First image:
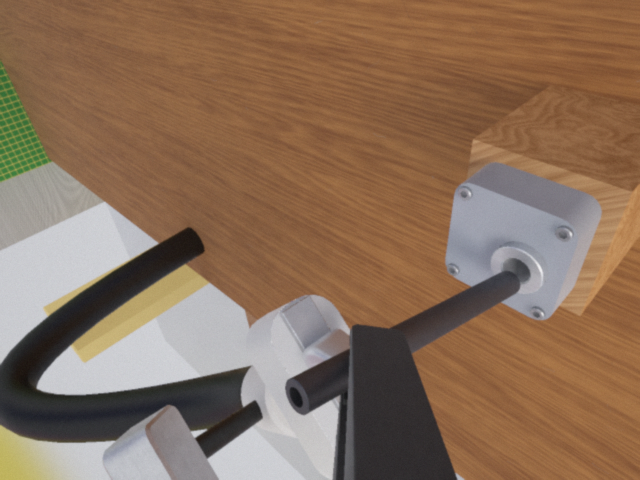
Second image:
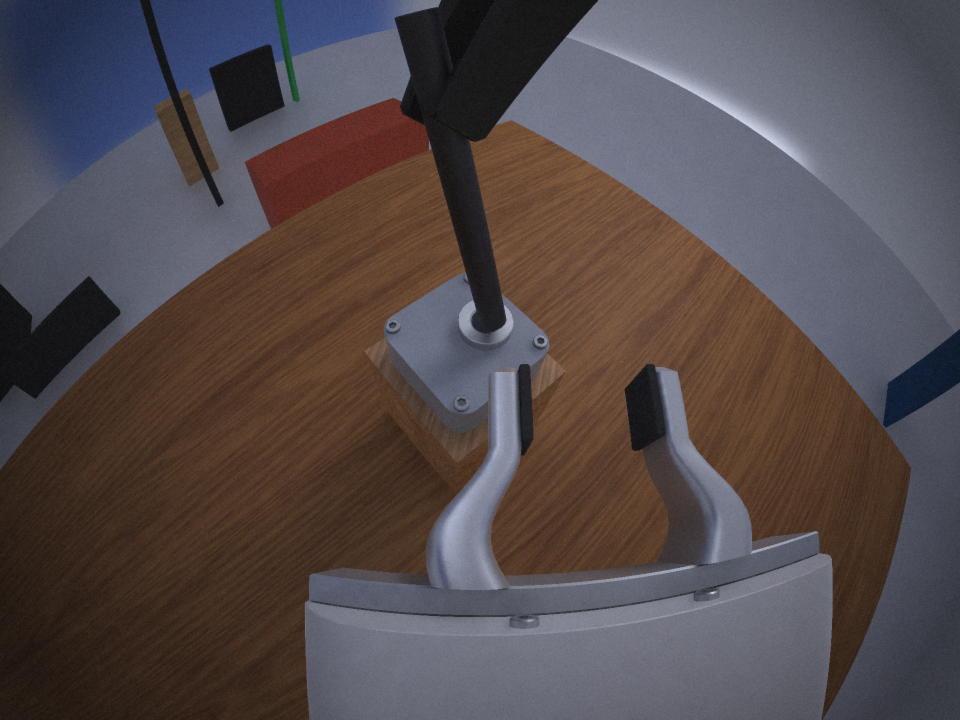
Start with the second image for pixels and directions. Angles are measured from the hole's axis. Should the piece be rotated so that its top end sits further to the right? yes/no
yes
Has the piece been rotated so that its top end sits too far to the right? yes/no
no
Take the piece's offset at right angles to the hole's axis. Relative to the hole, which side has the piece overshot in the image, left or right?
Right
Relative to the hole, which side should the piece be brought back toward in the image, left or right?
Left
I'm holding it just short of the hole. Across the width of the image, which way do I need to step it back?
To the left.
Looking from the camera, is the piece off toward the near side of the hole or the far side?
Near side
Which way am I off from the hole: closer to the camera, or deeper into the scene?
Closer to the camera.
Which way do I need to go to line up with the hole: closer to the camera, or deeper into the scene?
Deeper into the scene.
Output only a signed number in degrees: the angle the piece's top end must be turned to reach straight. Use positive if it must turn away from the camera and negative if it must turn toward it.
-6
